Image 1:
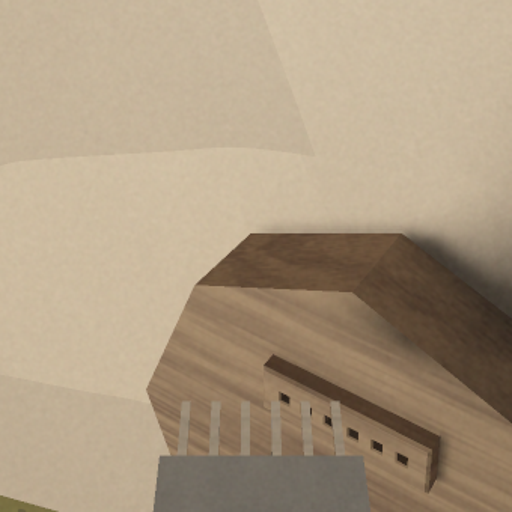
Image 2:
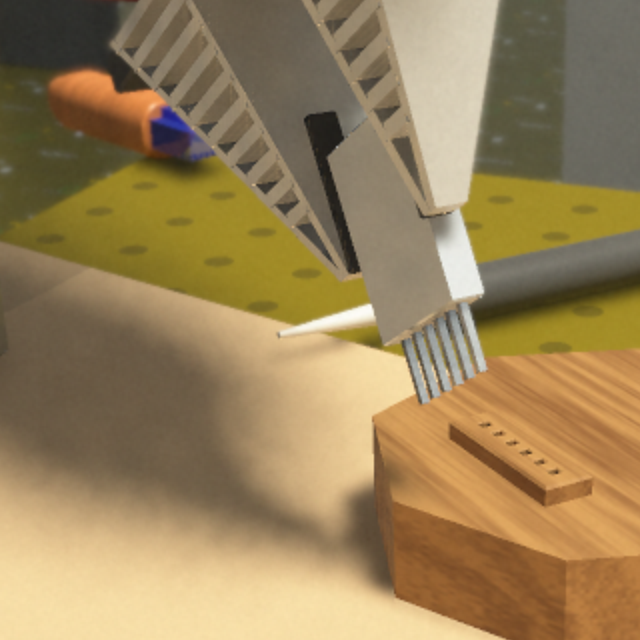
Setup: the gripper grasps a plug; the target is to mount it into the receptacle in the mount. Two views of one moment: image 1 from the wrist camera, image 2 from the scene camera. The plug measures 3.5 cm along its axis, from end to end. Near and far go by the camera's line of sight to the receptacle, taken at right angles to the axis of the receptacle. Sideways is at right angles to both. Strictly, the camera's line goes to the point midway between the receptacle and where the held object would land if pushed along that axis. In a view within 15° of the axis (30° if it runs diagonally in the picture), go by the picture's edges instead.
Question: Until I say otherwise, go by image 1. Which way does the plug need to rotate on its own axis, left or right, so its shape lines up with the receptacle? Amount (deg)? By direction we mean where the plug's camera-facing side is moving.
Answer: 0°
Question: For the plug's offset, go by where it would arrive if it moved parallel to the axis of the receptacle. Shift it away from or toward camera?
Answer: Away
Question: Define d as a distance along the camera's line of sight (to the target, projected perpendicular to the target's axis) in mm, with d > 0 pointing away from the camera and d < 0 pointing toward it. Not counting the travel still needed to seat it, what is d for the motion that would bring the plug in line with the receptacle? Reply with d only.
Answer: 9.7
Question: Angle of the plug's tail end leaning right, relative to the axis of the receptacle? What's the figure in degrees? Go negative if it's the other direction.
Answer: 30
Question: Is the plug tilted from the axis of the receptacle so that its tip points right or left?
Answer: Left
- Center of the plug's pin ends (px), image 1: (260, 404)
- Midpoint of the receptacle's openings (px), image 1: (340, 428)
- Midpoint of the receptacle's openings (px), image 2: (518, 446)
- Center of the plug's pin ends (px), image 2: (452, 388)
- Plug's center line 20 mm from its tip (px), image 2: (407, 237)
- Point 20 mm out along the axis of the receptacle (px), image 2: (520, 306)
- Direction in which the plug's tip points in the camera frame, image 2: [0.29, 0.96, 0.00]
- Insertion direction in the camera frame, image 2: [-0.01, 0.87, 0.49]
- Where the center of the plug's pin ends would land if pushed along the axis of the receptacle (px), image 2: (453, 479)
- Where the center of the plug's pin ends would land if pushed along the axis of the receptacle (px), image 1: (315, 338)
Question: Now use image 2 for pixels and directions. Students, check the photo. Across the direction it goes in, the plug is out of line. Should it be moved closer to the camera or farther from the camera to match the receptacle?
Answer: Farther
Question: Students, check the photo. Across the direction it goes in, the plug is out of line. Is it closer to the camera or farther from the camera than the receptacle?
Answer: Closer
